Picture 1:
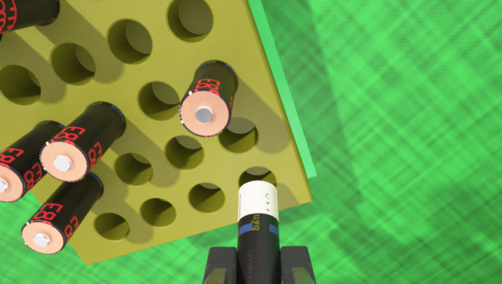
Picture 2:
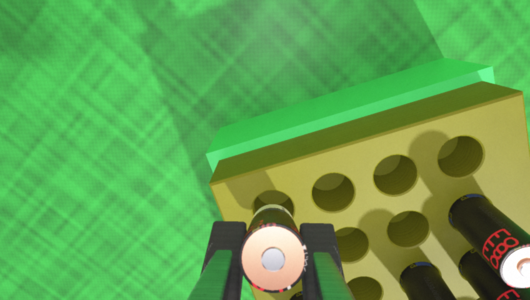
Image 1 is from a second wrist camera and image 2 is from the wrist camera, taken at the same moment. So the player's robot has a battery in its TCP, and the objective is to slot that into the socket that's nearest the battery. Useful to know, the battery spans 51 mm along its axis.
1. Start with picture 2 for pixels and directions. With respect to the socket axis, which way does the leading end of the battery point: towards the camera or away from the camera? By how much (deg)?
away, 22°
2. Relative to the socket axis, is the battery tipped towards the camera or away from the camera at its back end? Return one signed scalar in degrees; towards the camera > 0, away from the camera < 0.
22
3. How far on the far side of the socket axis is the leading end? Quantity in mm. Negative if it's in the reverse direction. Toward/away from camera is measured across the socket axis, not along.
1.7
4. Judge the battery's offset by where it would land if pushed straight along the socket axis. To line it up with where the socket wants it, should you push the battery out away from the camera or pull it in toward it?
Pull in
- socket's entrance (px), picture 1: (257,183)
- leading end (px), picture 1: (257,191)
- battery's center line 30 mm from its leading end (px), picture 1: (258,269)
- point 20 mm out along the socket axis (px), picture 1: (258,214)
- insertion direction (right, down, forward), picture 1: [0.01, -0.43, 0.90]
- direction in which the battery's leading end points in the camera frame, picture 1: [0.00, -0.73, 0.68]
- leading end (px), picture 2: (272,225)
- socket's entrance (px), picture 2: (273,209)
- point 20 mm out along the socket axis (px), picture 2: (272,240)
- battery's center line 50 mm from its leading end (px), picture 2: (273,258)
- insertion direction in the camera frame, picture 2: [0.03, -0.31, 0.95]
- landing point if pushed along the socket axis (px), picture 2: (272,214)
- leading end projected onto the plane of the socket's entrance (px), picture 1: (257,180)
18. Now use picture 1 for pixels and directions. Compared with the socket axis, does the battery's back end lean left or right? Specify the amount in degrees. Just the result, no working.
0°
